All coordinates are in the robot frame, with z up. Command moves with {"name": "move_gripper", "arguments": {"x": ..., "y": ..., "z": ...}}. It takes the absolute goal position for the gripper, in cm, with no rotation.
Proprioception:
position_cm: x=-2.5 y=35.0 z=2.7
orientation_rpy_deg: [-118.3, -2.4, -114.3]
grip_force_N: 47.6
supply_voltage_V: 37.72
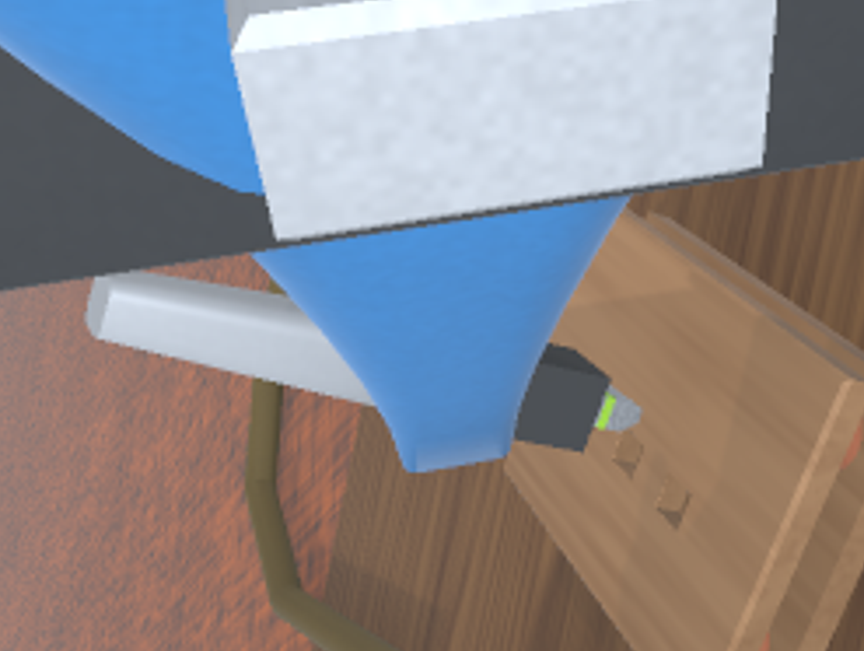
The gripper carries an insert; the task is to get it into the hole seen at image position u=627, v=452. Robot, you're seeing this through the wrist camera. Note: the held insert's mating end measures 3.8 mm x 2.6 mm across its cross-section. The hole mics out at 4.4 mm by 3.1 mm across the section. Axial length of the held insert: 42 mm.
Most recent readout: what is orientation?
[-118.3, -2.4, -114.3]
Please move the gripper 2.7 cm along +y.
{"name": "move_gripper", "arguments": {"x": -2.5, "y": 37.7, "z": 2.7}}
